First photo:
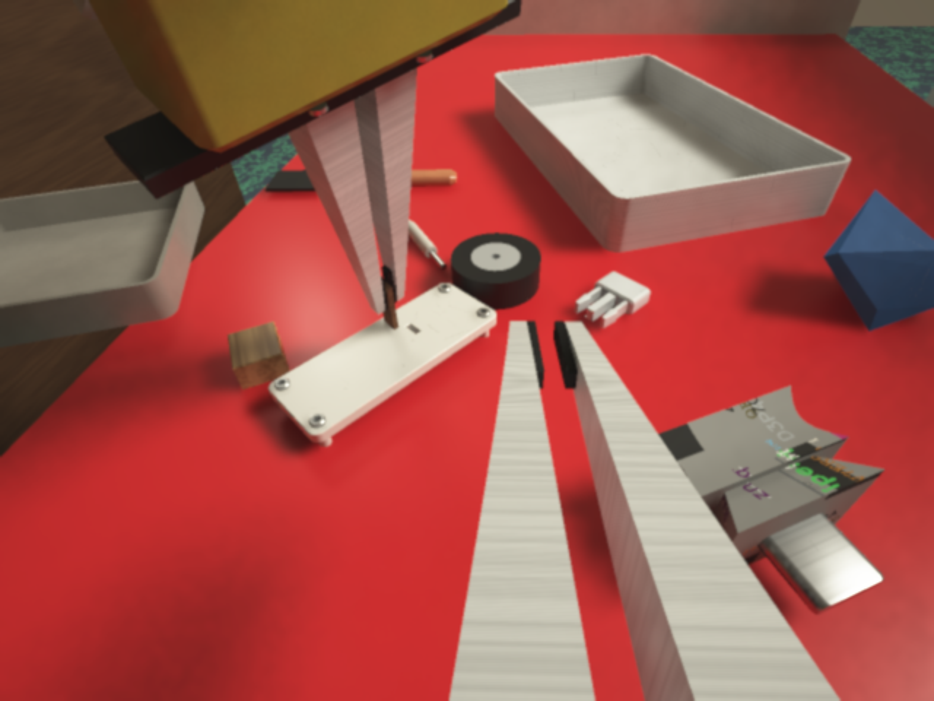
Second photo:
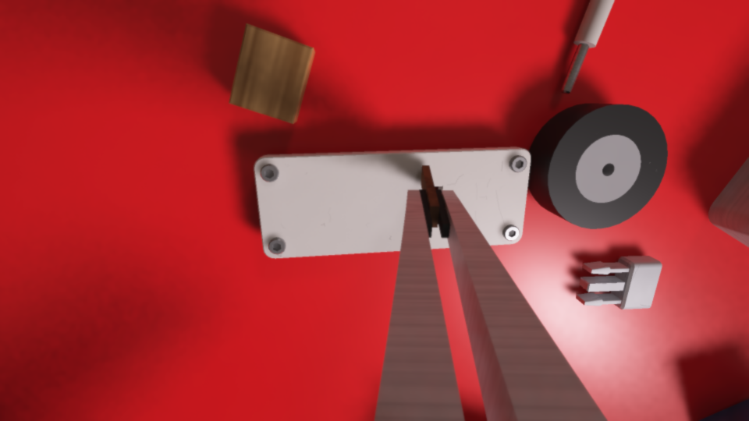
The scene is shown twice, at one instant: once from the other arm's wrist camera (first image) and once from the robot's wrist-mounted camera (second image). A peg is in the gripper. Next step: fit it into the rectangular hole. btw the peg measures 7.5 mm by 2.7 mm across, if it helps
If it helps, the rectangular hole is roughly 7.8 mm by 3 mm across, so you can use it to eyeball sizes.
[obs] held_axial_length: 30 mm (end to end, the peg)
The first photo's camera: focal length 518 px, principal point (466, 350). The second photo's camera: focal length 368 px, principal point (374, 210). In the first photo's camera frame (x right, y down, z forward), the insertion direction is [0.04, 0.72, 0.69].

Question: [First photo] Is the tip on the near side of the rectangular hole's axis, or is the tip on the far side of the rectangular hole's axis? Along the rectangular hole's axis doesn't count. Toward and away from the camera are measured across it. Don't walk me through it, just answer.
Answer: far side
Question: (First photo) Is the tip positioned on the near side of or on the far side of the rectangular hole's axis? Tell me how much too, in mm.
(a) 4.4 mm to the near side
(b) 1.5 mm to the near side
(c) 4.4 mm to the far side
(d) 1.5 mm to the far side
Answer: c
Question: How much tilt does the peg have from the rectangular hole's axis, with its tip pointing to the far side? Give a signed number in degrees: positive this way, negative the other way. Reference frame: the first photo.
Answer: 15.4
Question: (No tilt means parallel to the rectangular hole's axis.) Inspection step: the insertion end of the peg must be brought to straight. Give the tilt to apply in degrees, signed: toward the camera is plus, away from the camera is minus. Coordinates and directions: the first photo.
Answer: 15.4°
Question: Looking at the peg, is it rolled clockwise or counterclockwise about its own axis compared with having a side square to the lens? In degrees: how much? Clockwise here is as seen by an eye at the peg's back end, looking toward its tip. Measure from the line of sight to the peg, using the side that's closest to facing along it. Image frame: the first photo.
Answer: Can't tell exactly from this view: somewhere between 15.0° counterclockwise and 48.0° counterclockwise. A closer look or another angle would help.
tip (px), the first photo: (391, 323)
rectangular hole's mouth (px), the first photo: (413, 328)
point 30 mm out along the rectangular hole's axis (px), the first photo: (405, 275)
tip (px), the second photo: (425, 174)
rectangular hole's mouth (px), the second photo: (438, 196)
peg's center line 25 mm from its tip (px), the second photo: (432, 209)
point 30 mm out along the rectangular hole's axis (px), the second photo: (465, 222)
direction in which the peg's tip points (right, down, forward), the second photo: [0.03, -0.51, 0.86]
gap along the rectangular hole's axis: 1.1 mm
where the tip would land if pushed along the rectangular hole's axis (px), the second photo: (424, 174)
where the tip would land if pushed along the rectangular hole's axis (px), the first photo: (391, 325)
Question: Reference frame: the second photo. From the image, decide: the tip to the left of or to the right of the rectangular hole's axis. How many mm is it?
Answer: left, 5.7 mm
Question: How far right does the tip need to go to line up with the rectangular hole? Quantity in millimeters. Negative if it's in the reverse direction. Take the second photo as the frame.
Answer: 5.7
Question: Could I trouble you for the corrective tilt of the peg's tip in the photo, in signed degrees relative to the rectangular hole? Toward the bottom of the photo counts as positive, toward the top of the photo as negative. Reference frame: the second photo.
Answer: +13.2°
